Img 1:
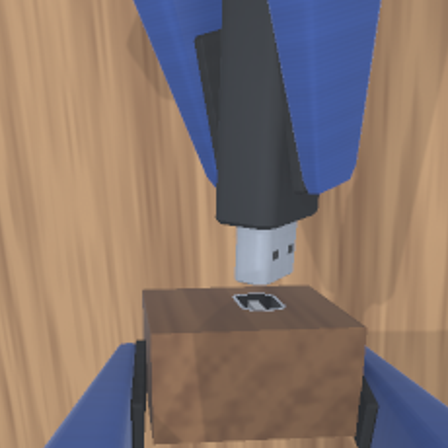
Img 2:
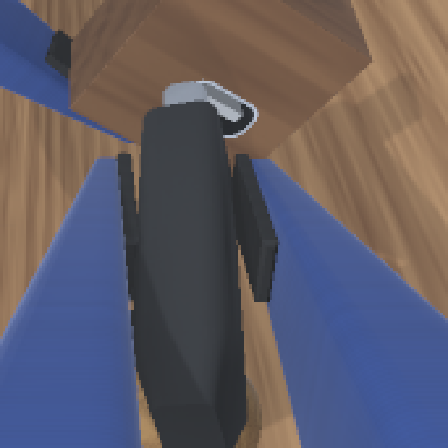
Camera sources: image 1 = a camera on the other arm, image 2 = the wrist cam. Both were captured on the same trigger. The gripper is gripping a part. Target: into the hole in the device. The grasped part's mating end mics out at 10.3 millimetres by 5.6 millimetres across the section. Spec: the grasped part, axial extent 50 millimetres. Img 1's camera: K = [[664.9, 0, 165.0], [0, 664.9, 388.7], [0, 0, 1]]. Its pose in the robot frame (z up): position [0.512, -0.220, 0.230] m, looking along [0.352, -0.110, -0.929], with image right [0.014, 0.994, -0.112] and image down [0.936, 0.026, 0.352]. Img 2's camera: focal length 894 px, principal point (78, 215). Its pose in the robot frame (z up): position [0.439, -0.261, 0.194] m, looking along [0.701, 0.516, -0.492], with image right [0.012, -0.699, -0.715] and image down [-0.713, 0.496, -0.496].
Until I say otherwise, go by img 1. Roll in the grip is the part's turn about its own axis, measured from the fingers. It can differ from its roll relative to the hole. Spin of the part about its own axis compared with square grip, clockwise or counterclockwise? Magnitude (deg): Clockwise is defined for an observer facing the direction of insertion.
16° counterclockwise
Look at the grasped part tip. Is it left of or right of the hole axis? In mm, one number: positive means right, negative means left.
0.8
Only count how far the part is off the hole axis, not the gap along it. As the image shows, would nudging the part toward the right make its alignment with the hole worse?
Yes
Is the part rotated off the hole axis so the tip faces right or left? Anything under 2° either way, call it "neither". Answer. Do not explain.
neither
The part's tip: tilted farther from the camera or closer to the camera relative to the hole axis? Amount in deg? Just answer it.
5° farther
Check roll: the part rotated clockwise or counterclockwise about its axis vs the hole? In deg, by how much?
41° clockwise
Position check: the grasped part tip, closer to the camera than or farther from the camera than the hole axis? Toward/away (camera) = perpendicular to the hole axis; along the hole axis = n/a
Closer
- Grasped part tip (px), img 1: (264, 276)
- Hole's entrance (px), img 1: (258, 301)
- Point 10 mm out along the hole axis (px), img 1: (260, 237)
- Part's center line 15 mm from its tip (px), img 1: (271, 169)
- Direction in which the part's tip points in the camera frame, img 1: [0.00, 0.90, 0.43]
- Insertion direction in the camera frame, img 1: [0.01, 0.94, 0.35]
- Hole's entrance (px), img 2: (216, 110)
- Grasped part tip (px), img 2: (189, 113)
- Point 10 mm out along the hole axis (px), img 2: (224, 158)
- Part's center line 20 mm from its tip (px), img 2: (190, 216)
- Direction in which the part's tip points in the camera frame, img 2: [0.09, -0.68, 0.73]
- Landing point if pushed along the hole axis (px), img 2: (186, 89)
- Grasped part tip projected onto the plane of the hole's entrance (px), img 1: (262, 310)
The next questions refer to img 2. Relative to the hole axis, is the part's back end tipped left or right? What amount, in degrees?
4° left
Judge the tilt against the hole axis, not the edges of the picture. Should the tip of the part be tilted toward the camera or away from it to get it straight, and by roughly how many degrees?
Toward the camera, 4°
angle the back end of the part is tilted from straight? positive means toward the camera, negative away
+4°
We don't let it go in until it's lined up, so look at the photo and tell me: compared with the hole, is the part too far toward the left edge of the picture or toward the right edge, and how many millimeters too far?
Toward the left edge, 3.6 mm
